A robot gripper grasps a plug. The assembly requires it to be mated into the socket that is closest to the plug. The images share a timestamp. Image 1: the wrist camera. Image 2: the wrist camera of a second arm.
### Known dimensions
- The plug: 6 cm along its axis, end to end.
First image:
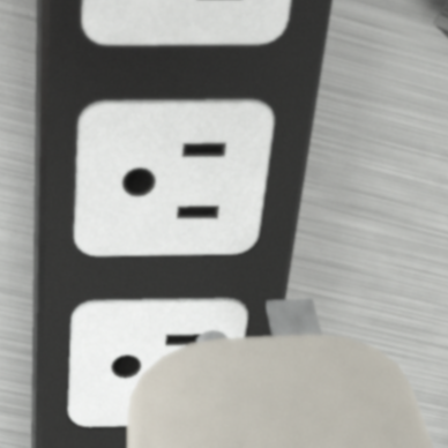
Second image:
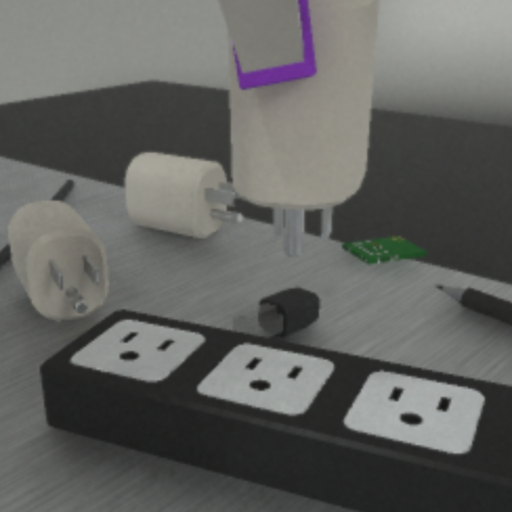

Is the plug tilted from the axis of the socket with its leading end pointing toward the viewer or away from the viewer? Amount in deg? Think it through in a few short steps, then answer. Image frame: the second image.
If it were straight, the plug would be seen about 71° from end-on
It's seen about 64° from end-on
Its tail end leans 71 - 64 = 7° toward the viewer, so its leading end points away from the viewer
Answer: 7° away
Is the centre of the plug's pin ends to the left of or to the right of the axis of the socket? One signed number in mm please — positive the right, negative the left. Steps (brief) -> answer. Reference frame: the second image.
Leading end at [298, 243], socket at [267, 375]
Gap along the axis ≈ 37.7 mm
Pushed straight in, it lands at [290, 369]
Its miss has a component of 22.5 px to the right
Scale that way ≈ 3.53 px/mm
Offset = 22.5 / 3.53 = 6.4 mm
Answer: 6.4
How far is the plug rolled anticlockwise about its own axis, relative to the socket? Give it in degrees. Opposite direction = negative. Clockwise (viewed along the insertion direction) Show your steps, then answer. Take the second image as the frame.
Across its leading end, its midline runs from [272, 241] to [325, 245]
Matched to the socket, that would run from [273, 239] to [324, 247]
So it's rolled about 7° anticlockwise
Answer: 7
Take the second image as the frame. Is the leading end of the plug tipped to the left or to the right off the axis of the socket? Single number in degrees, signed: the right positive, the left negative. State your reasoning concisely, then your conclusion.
Leading end at [298, 243]
30 mm back along its center line: [301, 127]
If it were straight, that would be at [306, 124]
The difference has a component of 4.6 px to the left
At about 4.2 px/mm, that's 4.6 / 4.2 = 1.1 mm
Its tail end leans asin(1.1 / 30) = 2° that way, so its leading end points to the right
Answer: 2
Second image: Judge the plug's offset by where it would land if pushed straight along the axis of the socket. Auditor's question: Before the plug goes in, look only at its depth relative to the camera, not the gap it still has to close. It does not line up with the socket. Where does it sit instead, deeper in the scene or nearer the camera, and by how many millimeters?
Deeper in the scene, 4.4 mm
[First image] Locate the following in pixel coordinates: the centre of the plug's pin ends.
[253, 339]
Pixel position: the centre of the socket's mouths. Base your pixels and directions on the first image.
[172, 181]
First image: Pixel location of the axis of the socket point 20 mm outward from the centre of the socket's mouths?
[192, 245]
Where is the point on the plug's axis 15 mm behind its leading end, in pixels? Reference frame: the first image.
[265, 411]
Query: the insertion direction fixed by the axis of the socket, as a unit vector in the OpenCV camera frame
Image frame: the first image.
[-0.04, -0.47, 0.88]
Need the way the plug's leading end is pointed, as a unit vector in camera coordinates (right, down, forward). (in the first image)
[0.08, -0.47, 0.88]
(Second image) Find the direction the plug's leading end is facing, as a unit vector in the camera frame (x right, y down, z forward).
[0.05, 0.80, 0.60]
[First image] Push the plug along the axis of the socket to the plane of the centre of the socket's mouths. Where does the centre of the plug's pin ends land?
[204, 204]
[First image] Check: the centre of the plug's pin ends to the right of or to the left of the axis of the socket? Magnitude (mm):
4.2 mm right
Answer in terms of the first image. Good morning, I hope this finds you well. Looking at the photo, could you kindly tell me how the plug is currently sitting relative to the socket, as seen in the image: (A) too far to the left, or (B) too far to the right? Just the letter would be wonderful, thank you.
B
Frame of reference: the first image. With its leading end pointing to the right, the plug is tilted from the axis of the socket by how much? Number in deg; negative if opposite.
7
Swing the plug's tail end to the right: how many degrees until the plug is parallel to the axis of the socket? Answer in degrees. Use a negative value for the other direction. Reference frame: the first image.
7
